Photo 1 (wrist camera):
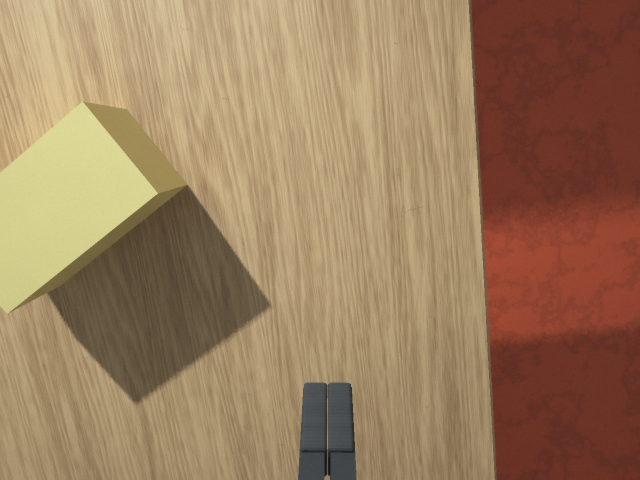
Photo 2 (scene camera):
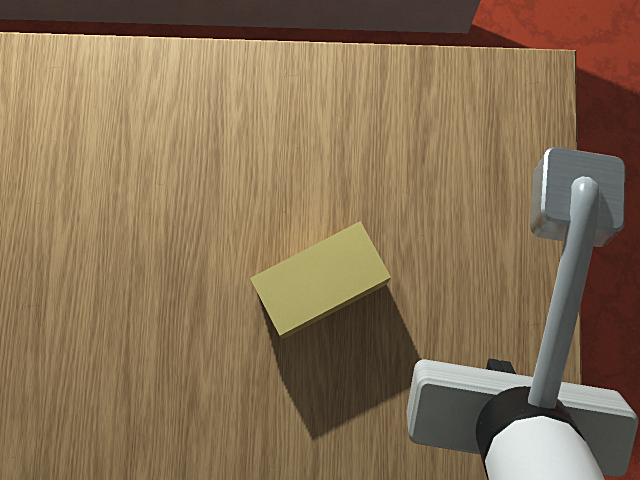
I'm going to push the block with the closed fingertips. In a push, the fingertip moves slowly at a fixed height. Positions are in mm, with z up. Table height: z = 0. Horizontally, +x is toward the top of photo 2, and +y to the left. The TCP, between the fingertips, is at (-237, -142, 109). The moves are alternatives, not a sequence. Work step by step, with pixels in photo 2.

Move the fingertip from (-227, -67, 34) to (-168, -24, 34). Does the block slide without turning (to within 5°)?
Center of mass: (320, 281)
Path: (377, 358) to (321, 280)
The line of the push goes through the center of mass.
That leaves almost no lever to turn it.
Answer: Yes.

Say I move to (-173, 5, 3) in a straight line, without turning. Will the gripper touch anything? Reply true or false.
Path of the gripper's tip: (497, 369) to (286, 292)
Height above the table: 109 mm to 3 mm
After 130 mm, a finger hits the block at (338, 304).
Answer: true

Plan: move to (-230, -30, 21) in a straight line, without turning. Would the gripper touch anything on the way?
Path of the gripper's tip: (497, 369) to (329, 362)
Height above the table: 109 mm to 21 mm
Nothing is in the way.
Answer: No.

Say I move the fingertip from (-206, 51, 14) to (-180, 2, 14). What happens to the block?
Center of mass: (320, 281)
Path: (226, 331) to (289, 299)
The line of the push goes through the center of mass.
That leaves almost no lever to turn it.
Answer: It slides along with almost no turn.
